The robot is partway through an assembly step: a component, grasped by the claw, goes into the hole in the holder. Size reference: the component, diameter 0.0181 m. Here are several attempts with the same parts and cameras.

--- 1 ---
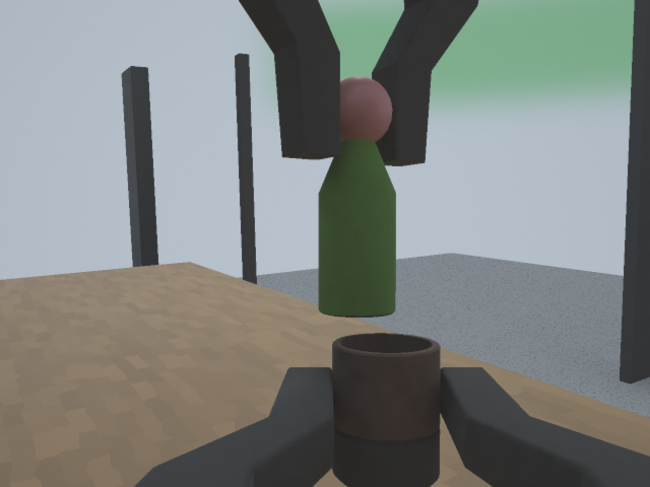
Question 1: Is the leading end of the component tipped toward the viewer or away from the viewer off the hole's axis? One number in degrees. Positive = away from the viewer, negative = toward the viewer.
0
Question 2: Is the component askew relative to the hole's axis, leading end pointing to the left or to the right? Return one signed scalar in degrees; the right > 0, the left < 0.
0
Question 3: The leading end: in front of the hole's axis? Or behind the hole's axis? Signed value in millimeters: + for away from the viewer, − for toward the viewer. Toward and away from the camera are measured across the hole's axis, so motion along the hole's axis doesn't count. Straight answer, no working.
+10.8
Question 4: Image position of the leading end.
(356,311)
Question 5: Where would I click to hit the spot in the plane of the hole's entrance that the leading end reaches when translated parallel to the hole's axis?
(356,332)
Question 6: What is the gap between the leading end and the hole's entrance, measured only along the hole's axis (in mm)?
4.9

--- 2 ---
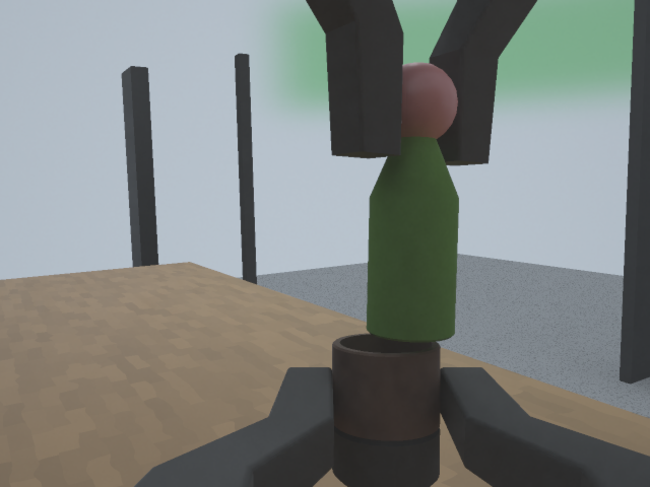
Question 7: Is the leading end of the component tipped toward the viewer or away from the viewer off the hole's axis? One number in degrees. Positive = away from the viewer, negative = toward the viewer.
+2
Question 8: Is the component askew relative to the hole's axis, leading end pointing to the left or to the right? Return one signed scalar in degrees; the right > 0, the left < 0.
-1
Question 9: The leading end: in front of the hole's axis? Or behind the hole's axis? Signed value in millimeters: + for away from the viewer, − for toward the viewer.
-3.7
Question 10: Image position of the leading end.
(409,332)
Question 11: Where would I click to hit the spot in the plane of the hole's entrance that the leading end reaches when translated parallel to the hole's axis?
(409,347)
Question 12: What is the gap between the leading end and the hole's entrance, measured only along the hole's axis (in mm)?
3.0

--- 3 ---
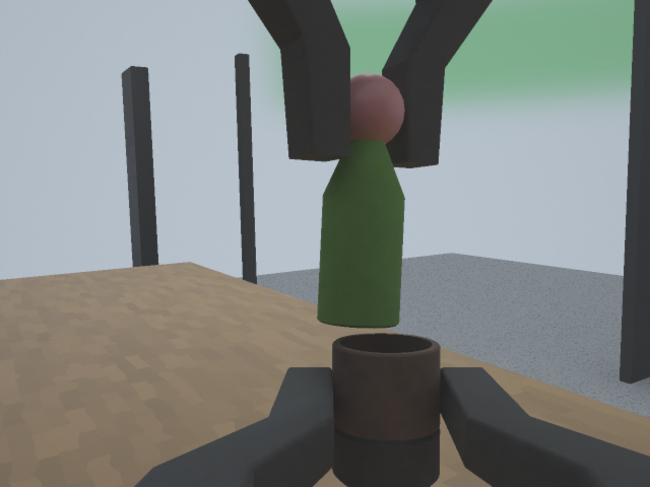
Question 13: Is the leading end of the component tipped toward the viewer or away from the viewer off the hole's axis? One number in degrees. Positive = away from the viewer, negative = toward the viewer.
-2
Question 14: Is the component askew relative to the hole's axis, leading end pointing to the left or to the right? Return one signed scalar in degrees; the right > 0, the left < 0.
-2
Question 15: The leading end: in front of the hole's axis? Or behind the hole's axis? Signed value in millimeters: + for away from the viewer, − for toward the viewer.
+2.7
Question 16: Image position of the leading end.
(357,322)
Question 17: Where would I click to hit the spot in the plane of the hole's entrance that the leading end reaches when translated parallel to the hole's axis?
(357,339)
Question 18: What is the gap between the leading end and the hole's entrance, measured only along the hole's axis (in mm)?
3.8
